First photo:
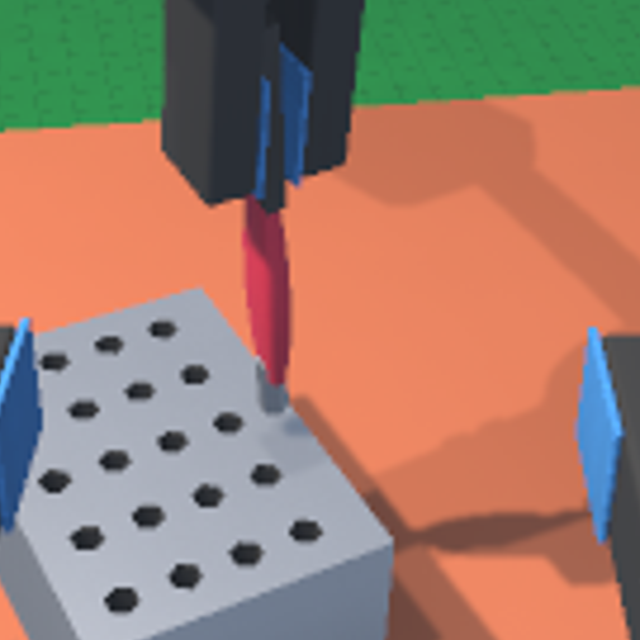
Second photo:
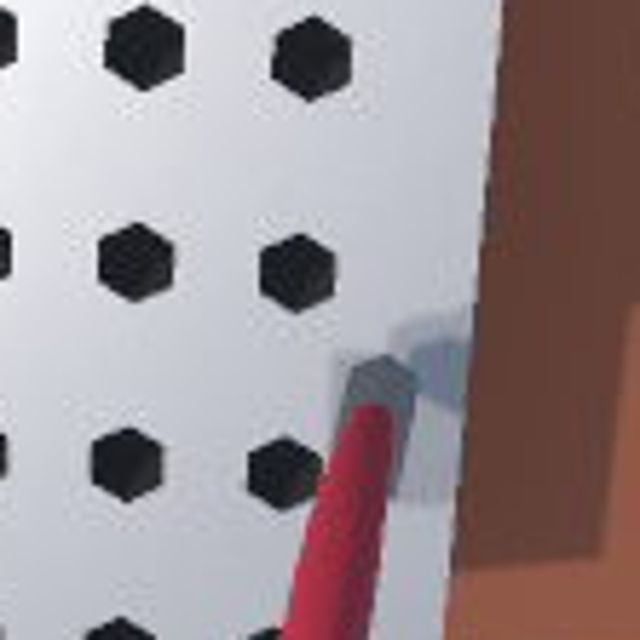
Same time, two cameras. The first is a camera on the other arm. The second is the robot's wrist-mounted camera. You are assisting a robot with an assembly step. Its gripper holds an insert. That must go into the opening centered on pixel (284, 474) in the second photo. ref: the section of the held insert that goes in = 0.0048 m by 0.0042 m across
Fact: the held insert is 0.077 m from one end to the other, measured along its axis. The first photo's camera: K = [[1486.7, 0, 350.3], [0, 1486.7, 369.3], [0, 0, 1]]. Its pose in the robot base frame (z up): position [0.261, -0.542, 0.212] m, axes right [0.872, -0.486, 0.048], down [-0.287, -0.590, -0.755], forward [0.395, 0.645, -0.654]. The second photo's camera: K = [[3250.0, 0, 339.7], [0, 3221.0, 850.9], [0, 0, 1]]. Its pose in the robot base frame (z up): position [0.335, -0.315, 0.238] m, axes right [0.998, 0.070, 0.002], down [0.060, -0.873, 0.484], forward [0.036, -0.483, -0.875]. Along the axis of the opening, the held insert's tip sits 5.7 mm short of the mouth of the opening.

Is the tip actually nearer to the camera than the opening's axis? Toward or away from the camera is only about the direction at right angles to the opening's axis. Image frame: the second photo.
yes

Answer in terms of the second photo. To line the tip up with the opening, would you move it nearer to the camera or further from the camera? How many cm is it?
further, 0.8 cm

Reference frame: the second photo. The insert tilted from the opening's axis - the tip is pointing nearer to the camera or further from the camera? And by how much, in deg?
nearer, 6 degrees

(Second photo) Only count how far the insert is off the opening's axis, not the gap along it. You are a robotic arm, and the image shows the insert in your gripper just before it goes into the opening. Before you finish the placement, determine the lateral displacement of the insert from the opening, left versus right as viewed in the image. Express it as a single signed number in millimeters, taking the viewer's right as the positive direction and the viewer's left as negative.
+6 mm

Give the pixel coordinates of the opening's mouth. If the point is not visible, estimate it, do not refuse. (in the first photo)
(266, 475)

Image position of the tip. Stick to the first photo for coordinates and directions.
(273, 405)

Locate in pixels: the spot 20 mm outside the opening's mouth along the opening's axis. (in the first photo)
(267, 380)

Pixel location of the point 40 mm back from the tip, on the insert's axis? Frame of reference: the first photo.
(264, 225)

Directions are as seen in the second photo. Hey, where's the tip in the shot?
(383, 386)

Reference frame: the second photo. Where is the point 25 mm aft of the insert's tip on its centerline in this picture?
(335, 591)

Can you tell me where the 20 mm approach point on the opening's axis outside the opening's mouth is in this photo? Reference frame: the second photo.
(279, 604)

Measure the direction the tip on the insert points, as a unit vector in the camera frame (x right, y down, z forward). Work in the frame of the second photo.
[0.11, -0.57, 0.81]

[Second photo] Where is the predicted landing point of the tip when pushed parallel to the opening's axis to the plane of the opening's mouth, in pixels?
(382, 354)

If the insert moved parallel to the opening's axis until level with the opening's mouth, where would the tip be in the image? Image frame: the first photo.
(273, 431)

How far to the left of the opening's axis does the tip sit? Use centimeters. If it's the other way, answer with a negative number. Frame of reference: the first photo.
-0.1

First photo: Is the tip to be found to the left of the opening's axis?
no

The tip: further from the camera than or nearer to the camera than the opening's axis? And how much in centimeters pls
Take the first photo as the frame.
further, 1.0 cm

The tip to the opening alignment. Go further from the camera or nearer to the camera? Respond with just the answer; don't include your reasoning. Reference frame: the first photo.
nearer
